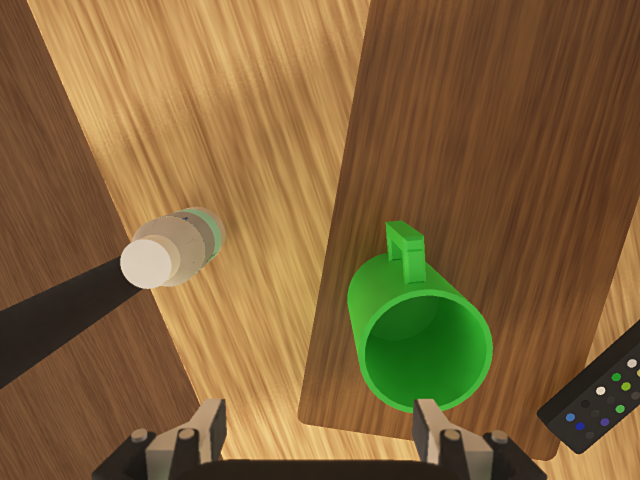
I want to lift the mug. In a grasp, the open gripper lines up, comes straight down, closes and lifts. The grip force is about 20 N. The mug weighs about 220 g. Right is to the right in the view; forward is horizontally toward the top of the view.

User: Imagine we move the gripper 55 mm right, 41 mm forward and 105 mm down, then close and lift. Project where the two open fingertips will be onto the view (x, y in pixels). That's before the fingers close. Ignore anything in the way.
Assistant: [350, 252] and [465, 252]

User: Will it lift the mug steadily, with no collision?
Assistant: Yes

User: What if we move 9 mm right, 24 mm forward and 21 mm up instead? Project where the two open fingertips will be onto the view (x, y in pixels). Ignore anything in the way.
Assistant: [235, 390] and [458, 391]

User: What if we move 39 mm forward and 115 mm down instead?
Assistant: [265, 251] and [374, 251]

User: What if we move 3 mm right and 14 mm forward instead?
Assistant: [233, 382] and [423, 382]

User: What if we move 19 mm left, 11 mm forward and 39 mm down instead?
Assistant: [204, 343] and [354, 343]

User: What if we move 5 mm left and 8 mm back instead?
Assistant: [214, 434] and [399, 434]

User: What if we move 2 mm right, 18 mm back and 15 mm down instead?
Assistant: [241, 431] and [407, 432]

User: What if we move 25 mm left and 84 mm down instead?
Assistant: [218, 327] and [338, 327]

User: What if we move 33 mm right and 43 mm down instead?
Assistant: [313, 361] and [459, 362]
